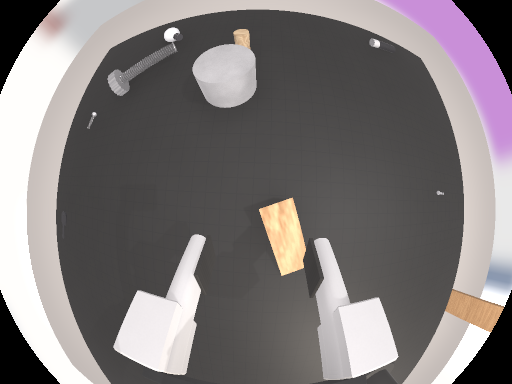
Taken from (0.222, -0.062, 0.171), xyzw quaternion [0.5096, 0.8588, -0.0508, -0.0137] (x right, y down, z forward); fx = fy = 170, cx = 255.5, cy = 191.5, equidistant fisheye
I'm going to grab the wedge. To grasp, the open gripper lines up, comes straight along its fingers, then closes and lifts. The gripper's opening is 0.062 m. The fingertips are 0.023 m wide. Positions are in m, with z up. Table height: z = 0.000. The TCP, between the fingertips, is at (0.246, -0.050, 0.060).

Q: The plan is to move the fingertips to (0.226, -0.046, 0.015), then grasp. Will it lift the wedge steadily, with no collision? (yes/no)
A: yes
